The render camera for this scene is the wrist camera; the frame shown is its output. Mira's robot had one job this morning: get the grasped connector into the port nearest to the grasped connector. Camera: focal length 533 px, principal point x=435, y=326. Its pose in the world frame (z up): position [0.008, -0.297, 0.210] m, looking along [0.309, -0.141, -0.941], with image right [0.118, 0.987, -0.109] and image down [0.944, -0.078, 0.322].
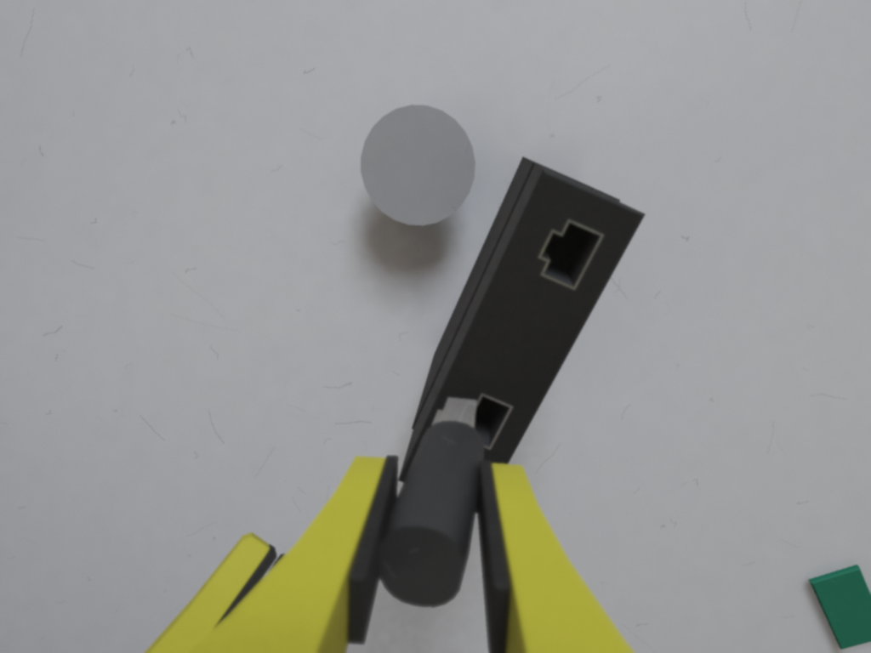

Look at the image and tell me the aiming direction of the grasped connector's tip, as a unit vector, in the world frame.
[0.10, 0.04, -0.99]
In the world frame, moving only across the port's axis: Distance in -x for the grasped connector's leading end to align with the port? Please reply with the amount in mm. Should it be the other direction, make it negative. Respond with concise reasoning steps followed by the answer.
Move right ≈ 5.9 mm, along [0.17, 0.99, 0.00]
Move away from the camera ≈ 3.5 mm, along [0.99, -0.17, 0.00]
x: 5.9 × 0.17 + 3.5 × 0.99 = 4.5 mm
=> -4.5
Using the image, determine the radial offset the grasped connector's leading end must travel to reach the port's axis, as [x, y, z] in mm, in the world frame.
[4.4, 5.2, 0.0]
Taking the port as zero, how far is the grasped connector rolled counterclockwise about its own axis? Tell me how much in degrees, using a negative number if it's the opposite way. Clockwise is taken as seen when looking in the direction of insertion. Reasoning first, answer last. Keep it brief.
Across its tip, its midline runs from x=442, y=419 to x=480, y=423
Matched to the port, that would run from x=443, y=413 to x=478, y=429
So it's rolled about 21° counterclockwise
=> +21
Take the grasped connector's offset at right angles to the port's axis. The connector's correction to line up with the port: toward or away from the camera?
Away
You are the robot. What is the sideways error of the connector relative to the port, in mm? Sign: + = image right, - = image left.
-5.9 mm
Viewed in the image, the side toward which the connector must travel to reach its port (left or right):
Right
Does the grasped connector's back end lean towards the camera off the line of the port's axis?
Yes
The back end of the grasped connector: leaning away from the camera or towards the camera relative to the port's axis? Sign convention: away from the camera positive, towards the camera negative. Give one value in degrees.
-6
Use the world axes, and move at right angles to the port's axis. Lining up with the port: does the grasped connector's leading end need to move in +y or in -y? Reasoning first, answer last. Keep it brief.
Move right ≈ 5.9 mm, along [0.17, 0.99, 0.00]
Move away from the camera ≈ 3.5 mm, along [0.99, -0.17, 0.00]
y: 5.9 × 0.99 + 3.5 × -0.17 = 5.2 mm
=> +y
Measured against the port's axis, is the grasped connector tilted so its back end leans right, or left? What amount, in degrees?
Left, 3°
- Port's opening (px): x=486, y=421
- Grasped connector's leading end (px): x=461, y=421
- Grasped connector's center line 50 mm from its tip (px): x=421, y=561
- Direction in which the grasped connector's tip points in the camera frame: [0.16, -0.22, 0.96]
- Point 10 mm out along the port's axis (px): x=485, y=443
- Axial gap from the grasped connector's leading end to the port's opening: 7.4 mm
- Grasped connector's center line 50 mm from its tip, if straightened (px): x=438, y=591
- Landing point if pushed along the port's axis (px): x=463, y=407
